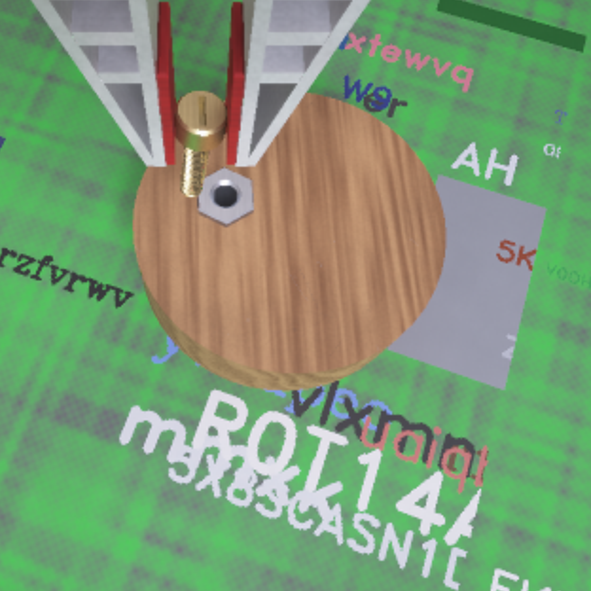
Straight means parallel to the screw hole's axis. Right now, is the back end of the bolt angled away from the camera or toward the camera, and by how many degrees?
Away from the camera, 2 degrees

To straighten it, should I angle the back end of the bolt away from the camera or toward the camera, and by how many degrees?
Toward the camera, 2 degrees

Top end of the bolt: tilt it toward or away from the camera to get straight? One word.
toward

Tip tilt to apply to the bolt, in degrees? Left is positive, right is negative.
-6°

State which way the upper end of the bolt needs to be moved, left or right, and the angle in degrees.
Left, 6 degrees

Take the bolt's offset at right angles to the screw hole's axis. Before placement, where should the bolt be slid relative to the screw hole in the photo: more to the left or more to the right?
It should be slid more to the right.

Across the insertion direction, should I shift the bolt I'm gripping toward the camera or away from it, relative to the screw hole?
I should shift it away from the camera.

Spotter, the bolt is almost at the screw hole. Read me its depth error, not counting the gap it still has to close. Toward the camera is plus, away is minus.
+4.2 mm
